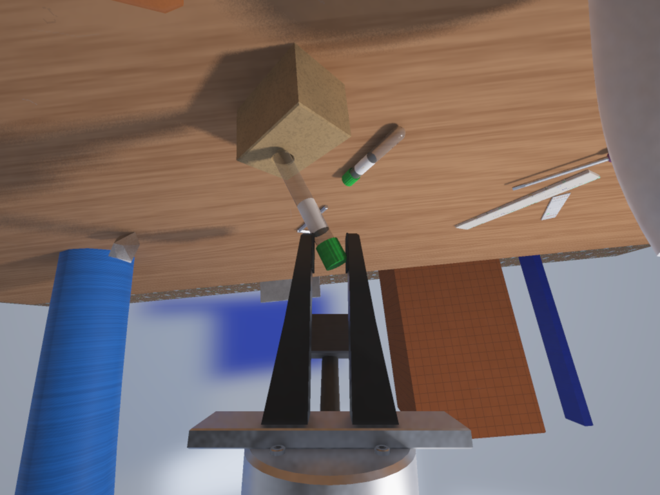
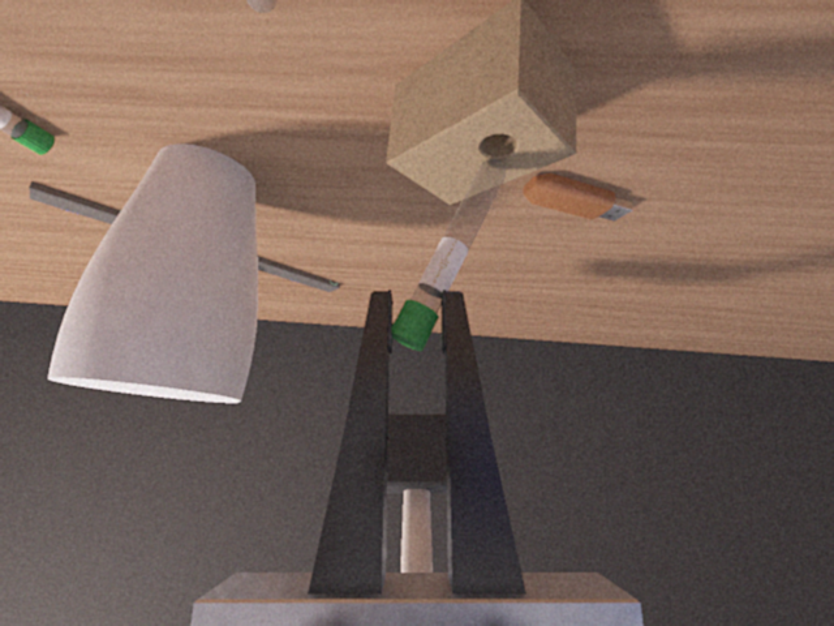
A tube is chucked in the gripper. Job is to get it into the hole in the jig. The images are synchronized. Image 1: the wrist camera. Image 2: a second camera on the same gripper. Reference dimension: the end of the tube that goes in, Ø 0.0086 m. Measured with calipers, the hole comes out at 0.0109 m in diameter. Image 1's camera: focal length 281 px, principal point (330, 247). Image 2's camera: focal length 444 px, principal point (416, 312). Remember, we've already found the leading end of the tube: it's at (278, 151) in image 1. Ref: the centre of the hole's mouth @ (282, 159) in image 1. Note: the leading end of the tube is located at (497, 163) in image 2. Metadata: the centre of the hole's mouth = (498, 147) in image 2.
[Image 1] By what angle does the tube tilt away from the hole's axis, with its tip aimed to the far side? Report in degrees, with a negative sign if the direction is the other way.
4
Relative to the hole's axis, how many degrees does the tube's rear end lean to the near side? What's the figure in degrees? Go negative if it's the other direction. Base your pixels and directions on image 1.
4
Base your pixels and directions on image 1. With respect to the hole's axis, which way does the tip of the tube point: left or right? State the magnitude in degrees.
Left, 21°
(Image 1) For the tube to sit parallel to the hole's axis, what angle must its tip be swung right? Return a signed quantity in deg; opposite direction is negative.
21
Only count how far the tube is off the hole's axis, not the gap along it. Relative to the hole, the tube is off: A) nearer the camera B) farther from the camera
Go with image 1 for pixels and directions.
A
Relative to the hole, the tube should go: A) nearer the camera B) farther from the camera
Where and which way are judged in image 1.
B
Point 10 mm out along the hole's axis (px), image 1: (283, 176)
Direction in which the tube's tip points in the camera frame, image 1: [-0.45, -0.86, 0.27]
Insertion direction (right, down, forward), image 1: [-0.09, -0.95, 0.29]
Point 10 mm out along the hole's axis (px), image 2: (497, 176)
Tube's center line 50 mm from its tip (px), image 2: (427, 298)
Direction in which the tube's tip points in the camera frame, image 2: [0.45, -0.86, 0.25]
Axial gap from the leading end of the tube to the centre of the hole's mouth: 0.5 mm
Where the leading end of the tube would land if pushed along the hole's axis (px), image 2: (497, 161)
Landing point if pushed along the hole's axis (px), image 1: (278, 150)
